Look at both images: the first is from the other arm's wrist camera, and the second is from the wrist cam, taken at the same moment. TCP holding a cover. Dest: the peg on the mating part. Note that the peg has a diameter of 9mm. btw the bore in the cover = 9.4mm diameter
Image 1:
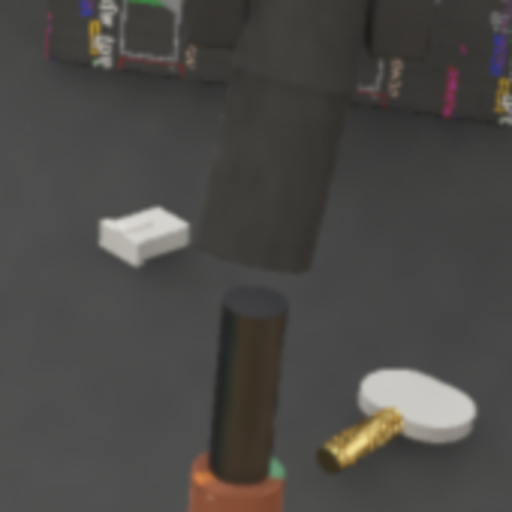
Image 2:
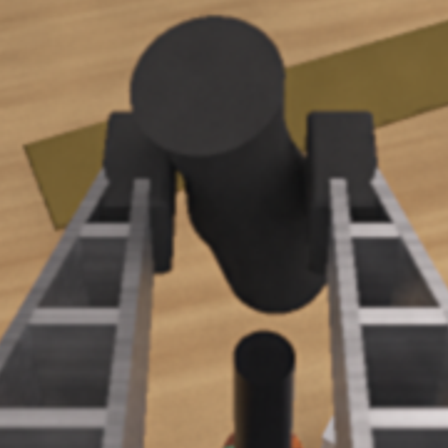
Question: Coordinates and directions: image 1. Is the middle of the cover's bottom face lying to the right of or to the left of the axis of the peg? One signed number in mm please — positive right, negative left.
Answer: -1.1

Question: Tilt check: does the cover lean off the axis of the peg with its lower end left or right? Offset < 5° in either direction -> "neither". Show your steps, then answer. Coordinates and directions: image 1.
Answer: Lower end at (251, 257)
30 mm back along its center line: (306, 23)
If it were straight, that would be at (272, 34)
The difference has a component of 32.9 px right
At about 8.2 px/mm, that's 32.9 / 8.2 = 4.0 mm
Its upper end leans asin(4.0 / 30) = 8° that way, so its lower end points left
So: left

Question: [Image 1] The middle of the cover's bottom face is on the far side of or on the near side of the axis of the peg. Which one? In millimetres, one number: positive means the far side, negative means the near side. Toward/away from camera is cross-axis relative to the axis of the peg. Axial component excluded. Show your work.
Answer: Image 1: lower end at (251, 257), peg at (255, 301)
Image 2: lower end at (278, 262), peg at (264, 357)
Let g be the gap along the axis, d the offset away from image 1's camera, and s the offset to the right in image 1
s ≈ -1.1 mm
In image 1 it looks 5.5 mm out along the axis: 0.88 g + 0.47 d = 5.5
In image 2 it looks 12.8 mm out along the axis: 0.55 g - 0.83 d + 0.07 s = 12.8
Solving: g = 10.7 mm, d = -8.4 mm
So: -8.4

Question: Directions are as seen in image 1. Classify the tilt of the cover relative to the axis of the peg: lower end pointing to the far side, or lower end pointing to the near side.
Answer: near side
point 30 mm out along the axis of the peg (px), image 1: (276, 91)
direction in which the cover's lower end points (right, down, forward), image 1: [-0.23, 0.94, 0.24]
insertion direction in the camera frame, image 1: [-0.09, 0.85, 0.53]
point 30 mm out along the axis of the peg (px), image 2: (266, 218)
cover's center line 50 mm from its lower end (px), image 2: (210, 92)
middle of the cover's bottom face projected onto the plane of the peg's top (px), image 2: (277, 308)
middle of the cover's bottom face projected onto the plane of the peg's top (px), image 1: (244, 330)
